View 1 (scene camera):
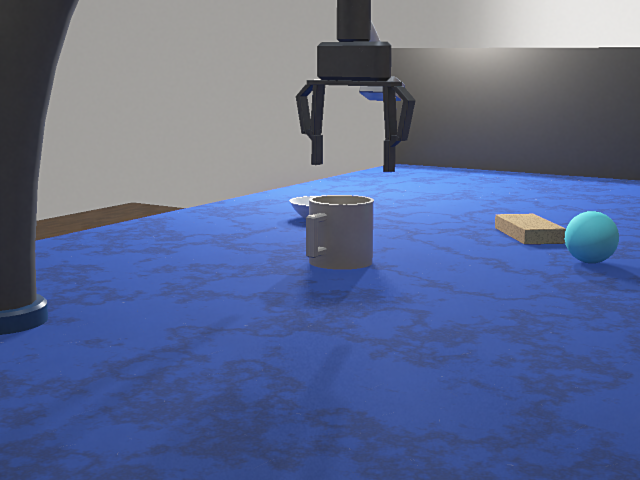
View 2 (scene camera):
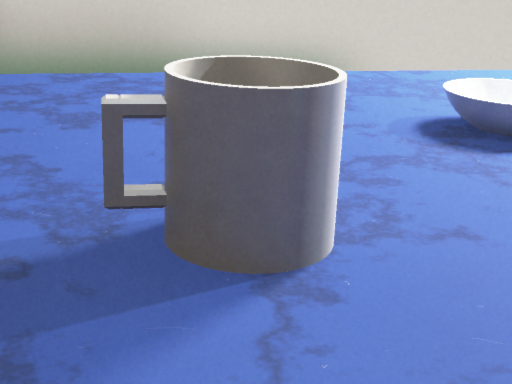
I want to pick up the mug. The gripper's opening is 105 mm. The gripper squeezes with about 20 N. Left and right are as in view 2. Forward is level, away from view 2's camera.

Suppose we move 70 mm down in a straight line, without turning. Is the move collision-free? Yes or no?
No
